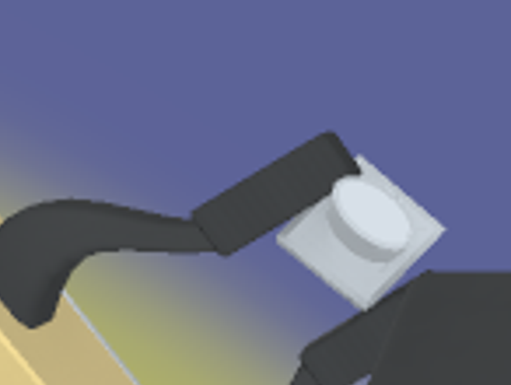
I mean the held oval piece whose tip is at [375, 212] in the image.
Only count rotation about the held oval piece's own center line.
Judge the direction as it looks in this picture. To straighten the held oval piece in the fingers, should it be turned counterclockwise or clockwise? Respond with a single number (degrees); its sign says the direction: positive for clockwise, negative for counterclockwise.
+14
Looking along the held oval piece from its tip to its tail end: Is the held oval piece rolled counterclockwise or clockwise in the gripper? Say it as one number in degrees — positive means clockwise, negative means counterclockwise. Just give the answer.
-14
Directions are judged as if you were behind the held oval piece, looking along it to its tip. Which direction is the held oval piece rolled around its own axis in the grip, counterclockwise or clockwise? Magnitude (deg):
Clockwise, 14°
